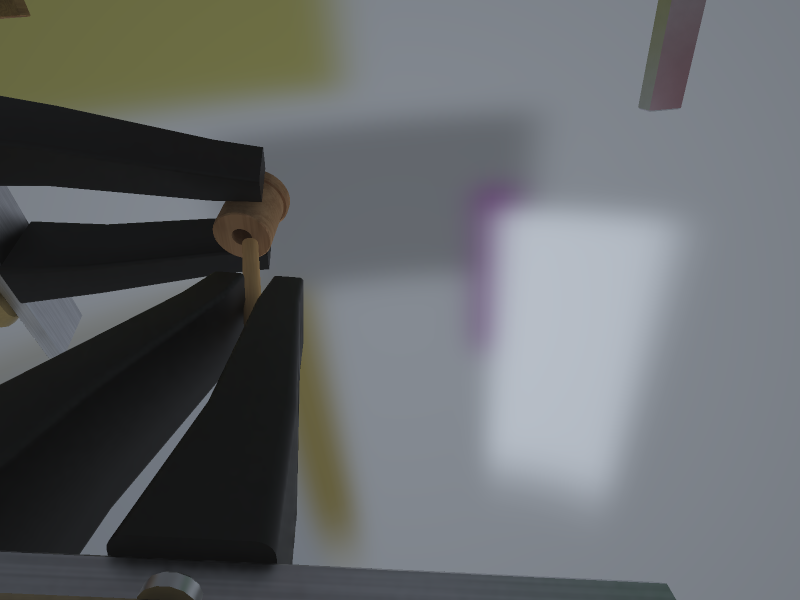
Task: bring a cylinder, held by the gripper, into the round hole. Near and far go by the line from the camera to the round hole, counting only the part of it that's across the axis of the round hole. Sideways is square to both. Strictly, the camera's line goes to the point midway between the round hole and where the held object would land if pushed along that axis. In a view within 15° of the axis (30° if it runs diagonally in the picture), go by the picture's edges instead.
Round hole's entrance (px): [242, 237]
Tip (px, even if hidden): [250, 242]
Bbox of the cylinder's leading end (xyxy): [243, 238, 256, 247]
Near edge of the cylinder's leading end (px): [251, 238]
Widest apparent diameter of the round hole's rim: 22 px
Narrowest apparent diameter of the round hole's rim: 15 px
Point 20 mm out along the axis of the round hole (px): [223, 280]
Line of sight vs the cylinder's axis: 37.3 degrees
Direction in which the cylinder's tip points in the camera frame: [-0.25, -0.70, 0.67]
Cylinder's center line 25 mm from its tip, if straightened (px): [226, 299]
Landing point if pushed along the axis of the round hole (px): [251, 238]

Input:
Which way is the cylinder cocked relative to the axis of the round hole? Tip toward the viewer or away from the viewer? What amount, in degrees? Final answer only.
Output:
Away, 8.2 degrees

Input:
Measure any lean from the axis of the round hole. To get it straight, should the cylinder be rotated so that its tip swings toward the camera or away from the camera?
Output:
Toward the camera

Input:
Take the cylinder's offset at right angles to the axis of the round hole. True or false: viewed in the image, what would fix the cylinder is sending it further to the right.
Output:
False

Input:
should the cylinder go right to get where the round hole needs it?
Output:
no

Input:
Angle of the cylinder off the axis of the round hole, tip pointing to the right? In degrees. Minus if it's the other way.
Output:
-13.7
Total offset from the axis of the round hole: 3 mm
